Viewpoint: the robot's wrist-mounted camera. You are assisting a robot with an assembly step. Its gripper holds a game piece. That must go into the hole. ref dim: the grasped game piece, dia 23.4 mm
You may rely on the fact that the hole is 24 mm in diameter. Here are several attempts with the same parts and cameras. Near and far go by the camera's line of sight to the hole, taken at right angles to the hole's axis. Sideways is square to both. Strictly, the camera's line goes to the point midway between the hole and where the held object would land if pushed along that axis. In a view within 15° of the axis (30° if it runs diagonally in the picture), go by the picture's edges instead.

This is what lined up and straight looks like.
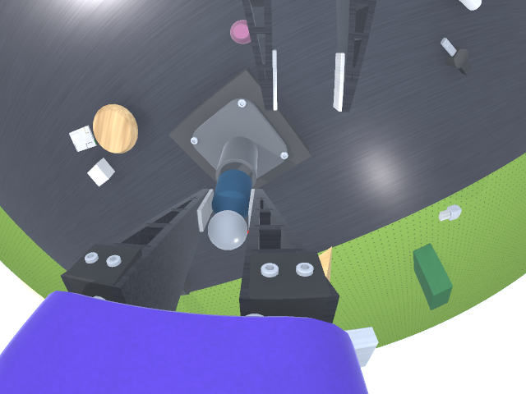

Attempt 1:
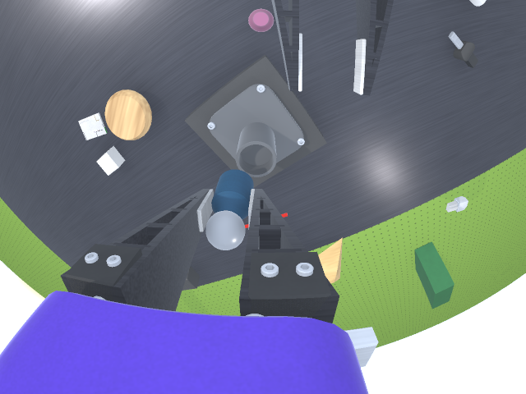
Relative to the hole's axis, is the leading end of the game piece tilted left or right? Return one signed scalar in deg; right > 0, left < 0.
3

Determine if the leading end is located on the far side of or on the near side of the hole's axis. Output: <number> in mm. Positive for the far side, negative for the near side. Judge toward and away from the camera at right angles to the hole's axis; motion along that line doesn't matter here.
11.2

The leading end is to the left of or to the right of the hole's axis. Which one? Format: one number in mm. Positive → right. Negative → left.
-11.6

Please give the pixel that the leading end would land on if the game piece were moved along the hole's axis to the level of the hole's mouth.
[238, 172]

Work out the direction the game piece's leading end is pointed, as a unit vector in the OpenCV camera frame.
[0.05, -0.62, 0.79]

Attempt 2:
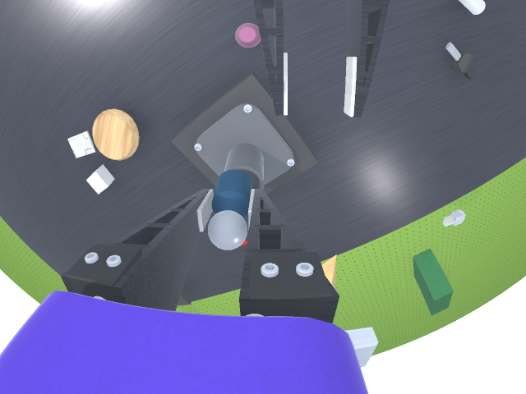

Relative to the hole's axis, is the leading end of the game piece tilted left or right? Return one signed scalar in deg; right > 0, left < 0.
0

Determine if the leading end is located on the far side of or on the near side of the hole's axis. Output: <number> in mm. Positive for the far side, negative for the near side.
-0.2

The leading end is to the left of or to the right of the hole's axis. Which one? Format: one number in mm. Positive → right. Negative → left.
-5.2

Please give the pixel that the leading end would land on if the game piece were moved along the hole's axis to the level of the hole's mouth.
[234, 183]

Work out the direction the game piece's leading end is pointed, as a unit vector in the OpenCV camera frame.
[0.00, -0.61, 0.79]

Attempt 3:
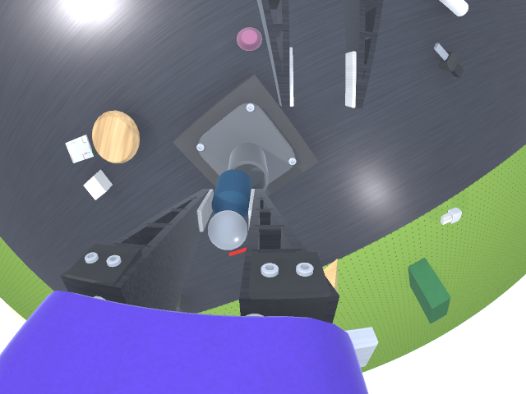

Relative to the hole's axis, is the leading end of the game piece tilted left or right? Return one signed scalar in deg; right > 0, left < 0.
3

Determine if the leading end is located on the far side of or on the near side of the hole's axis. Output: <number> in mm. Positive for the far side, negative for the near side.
2.2

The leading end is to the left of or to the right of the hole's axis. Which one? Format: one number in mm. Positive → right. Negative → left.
-8.4

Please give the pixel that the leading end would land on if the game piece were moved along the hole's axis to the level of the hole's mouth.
[234, 183]

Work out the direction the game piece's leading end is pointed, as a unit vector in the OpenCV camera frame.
[0.00, -0.61, 0.79]

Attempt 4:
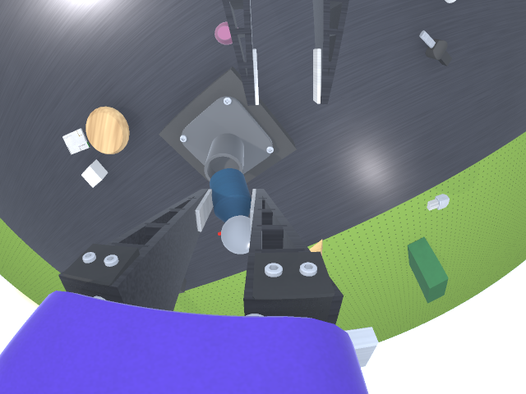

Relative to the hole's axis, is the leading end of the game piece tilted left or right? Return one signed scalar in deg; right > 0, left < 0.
-15

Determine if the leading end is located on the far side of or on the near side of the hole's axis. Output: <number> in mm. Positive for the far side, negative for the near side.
-3.6

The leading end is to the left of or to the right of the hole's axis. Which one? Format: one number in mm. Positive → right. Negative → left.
3.6

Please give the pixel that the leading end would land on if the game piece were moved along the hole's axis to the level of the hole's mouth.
[229, 167]

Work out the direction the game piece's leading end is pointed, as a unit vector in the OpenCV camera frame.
[-0.26, -0.72, 0.64]

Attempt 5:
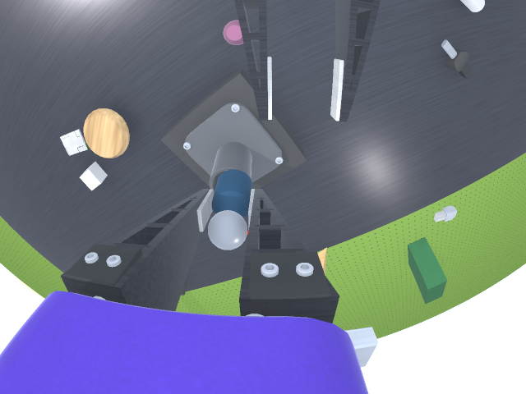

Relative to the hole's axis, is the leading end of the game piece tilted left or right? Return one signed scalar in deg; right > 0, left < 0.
1

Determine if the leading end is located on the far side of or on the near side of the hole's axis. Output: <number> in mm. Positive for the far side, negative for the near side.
-3.1

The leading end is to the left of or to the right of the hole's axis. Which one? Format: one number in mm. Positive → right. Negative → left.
3.2

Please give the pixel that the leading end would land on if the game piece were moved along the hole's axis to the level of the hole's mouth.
[235, 182]

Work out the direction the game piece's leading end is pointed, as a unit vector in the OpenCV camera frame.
[0.00, -0.61, 0.79]

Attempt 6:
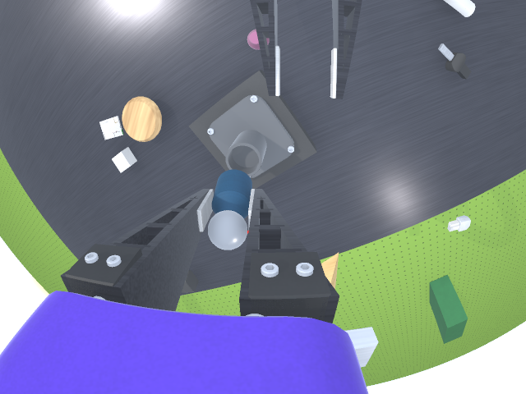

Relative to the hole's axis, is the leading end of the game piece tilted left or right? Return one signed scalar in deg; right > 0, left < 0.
-8

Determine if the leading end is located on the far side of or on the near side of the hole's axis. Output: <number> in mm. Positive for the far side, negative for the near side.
3.8

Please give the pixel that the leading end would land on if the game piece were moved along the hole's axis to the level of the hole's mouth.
[243, 165]

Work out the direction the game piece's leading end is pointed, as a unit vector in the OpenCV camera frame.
[0.00, -0.61, 0.79]

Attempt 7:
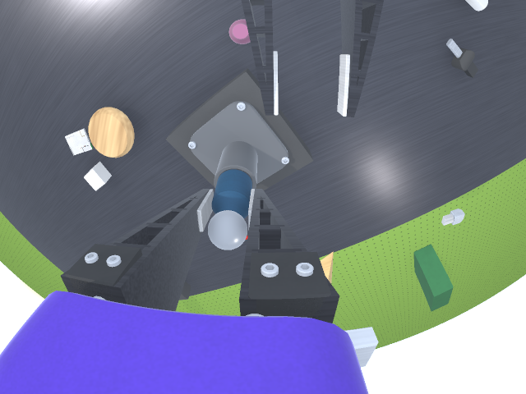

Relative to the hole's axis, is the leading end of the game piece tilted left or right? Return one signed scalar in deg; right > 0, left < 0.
0

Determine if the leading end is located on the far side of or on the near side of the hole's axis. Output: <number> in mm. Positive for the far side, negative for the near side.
0.0

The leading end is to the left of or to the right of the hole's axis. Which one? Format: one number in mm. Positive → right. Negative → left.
-0.1

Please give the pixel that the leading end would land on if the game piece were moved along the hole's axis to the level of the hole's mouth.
[234, 184]

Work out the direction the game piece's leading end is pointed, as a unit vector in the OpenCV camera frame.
[0.00, -0.61, 0.79]
